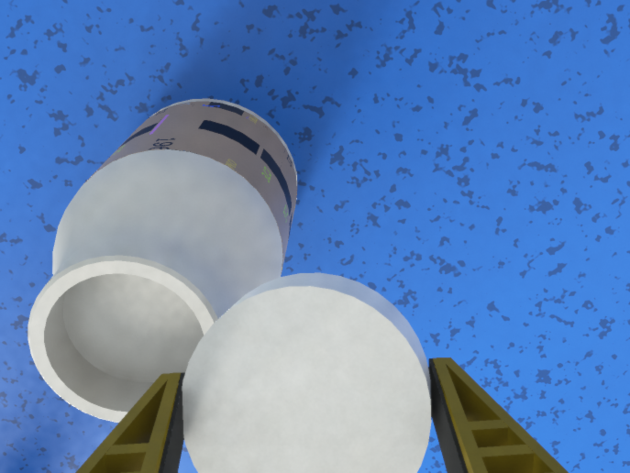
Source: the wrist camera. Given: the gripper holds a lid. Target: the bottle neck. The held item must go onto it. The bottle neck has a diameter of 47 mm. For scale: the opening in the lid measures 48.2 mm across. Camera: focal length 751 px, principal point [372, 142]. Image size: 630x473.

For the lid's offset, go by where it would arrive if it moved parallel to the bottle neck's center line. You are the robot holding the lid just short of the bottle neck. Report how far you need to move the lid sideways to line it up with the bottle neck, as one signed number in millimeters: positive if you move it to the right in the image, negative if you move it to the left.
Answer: -45 mm
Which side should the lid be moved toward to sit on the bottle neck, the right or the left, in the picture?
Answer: left
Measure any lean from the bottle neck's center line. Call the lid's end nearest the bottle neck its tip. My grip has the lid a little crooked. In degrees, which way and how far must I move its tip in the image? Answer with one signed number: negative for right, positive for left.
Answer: 10°
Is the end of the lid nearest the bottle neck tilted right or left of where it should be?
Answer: right
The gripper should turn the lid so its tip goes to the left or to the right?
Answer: So the tip goes to the left.
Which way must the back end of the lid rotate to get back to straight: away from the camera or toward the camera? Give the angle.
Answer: Away from the camera, 14°
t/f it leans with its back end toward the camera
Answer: true
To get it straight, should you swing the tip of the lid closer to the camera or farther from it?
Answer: closer
